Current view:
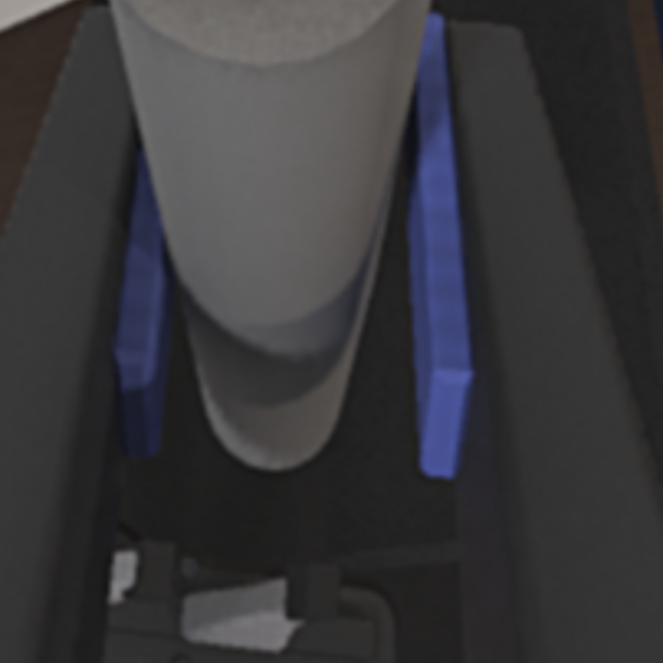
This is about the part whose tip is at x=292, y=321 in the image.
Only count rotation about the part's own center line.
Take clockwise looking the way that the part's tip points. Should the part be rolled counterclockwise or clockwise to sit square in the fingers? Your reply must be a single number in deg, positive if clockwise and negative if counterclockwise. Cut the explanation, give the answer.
-16.3
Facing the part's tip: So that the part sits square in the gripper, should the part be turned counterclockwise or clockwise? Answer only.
clockwise
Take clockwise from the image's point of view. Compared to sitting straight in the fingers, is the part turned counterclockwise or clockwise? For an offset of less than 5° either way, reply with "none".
clockwise
